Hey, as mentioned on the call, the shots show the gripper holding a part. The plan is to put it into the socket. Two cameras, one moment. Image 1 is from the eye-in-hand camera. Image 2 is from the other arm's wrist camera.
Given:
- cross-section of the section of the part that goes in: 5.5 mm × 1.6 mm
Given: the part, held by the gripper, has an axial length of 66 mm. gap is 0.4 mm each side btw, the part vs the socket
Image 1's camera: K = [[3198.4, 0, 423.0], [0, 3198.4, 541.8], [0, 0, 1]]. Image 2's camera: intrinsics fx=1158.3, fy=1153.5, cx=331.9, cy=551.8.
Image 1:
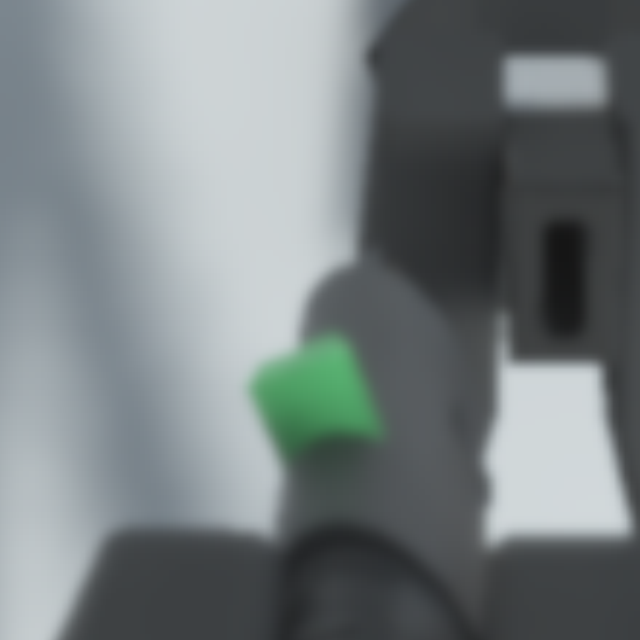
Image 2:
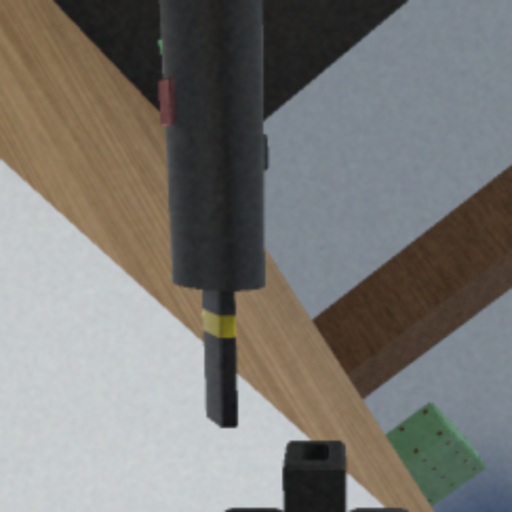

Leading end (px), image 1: (393, 299)
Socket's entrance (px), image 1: (564, 279)
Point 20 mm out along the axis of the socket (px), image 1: (580, 433)
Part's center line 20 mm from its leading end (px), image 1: (388, 458)
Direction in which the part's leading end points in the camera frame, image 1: [0.00, -0.41, 0.91]
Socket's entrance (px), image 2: (315, 452)
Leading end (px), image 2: (221, 421)
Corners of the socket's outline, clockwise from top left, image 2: (303, 443), (328, 443), (328, 460), (301, 460)
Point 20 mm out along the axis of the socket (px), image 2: (314, 223)
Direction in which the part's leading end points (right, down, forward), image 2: [0.00, 0.94, 0.33]
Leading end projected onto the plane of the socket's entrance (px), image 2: (222, 452)
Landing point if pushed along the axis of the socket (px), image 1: (394, 279)
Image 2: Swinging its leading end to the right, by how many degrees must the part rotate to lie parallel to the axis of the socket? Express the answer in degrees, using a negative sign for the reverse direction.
0.2
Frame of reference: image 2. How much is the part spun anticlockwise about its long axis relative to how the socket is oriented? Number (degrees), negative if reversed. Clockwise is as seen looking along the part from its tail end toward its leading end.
21.4
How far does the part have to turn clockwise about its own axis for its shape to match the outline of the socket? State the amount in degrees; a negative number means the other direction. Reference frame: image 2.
21.4
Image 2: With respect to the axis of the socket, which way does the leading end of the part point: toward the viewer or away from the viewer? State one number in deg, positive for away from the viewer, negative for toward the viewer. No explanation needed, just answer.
0.0
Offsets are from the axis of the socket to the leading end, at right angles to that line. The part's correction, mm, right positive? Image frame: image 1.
8.3 mm
